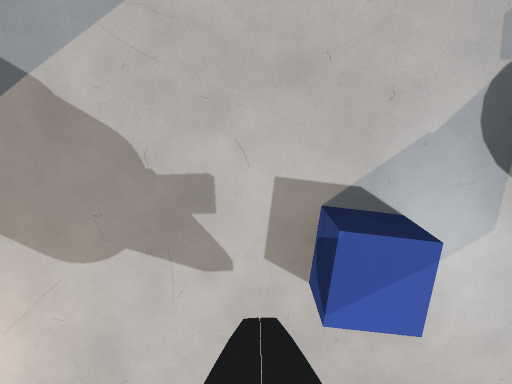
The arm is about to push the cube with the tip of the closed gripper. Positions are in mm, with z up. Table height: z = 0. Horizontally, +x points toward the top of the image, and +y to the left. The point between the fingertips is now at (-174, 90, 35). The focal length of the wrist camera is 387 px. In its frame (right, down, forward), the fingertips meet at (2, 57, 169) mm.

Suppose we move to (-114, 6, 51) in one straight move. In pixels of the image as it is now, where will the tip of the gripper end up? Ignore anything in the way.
(490, 197)

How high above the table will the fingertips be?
51 mm

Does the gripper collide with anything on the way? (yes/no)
yes
